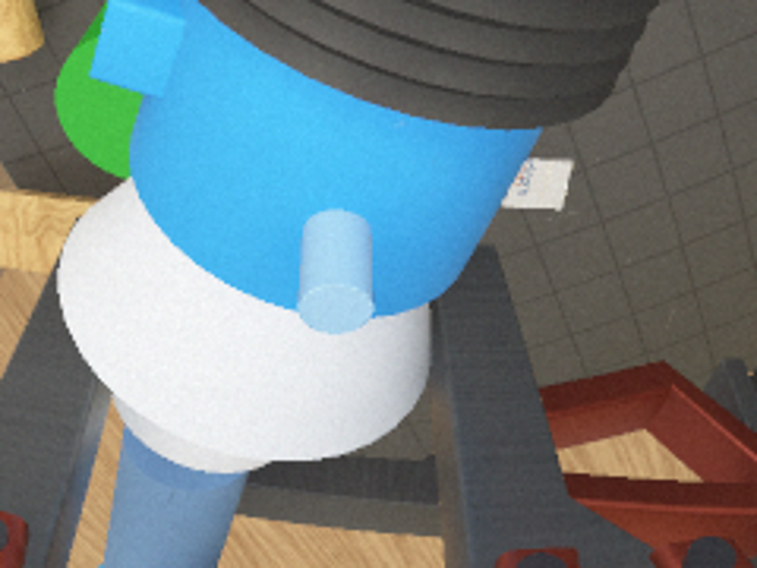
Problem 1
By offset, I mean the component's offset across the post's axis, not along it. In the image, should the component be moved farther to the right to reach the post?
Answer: No

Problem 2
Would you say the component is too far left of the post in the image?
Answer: No

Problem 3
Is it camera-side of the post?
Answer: Yes.

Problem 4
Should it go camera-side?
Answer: No.

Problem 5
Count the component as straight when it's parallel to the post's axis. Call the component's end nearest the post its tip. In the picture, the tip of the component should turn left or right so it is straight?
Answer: right

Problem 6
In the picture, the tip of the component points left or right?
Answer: left

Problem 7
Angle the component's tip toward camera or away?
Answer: toward

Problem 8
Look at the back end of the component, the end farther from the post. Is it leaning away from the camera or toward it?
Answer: Toward it

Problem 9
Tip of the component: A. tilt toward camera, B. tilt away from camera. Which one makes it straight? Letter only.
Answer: A
